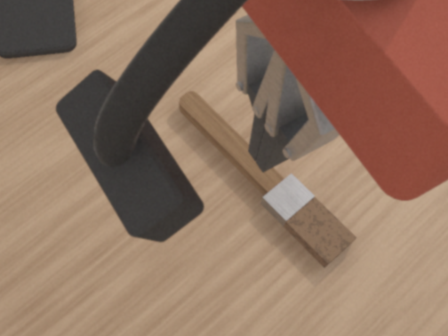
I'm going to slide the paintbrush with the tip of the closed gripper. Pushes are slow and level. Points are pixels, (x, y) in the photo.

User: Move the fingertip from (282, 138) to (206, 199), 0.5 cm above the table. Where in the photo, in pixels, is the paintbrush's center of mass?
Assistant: (268, 181)

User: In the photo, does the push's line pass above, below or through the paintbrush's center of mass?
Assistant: Above it

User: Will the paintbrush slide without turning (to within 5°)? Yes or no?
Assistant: No
